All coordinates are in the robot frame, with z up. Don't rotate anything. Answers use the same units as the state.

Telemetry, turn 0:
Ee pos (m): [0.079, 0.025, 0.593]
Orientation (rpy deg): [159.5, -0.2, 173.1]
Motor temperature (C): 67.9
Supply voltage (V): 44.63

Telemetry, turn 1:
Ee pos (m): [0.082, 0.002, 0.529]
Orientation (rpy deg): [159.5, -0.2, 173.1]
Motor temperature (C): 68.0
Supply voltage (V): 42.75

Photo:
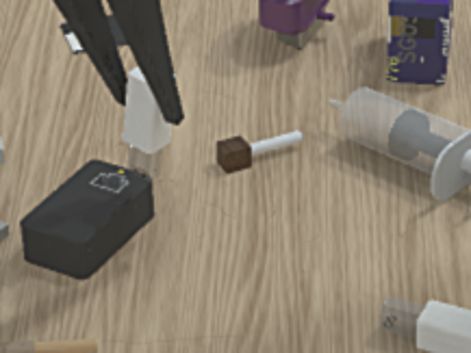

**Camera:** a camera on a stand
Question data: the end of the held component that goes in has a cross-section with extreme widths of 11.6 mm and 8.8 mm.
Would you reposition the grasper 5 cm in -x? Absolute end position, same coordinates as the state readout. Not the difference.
[0.032, 0.002, 0.529]
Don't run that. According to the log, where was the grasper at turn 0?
[0.079, 0.025, 0.593]
